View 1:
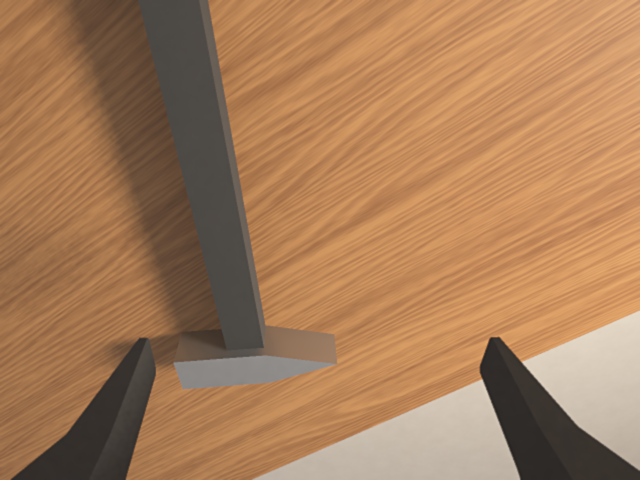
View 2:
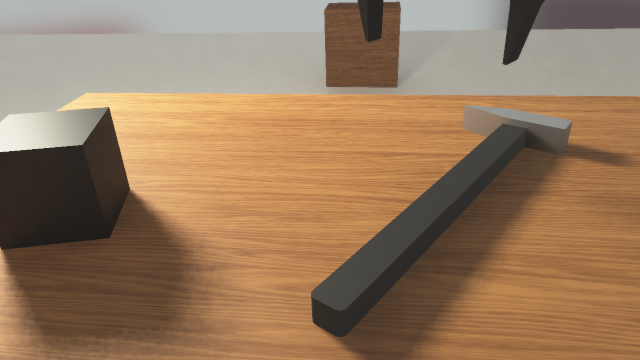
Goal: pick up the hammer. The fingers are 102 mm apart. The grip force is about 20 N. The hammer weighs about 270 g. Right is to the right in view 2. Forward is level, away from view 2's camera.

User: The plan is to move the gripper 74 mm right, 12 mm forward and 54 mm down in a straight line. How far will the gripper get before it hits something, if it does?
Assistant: All the way
